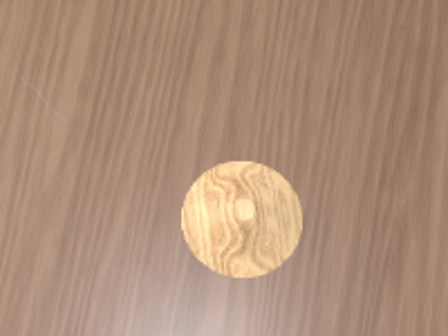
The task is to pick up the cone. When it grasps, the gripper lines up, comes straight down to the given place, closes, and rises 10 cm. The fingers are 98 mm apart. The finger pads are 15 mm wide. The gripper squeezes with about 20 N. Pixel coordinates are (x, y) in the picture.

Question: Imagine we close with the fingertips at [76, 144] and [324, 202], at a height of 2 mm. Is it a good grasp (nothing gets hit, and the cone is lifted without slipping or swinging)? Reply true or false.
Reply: false
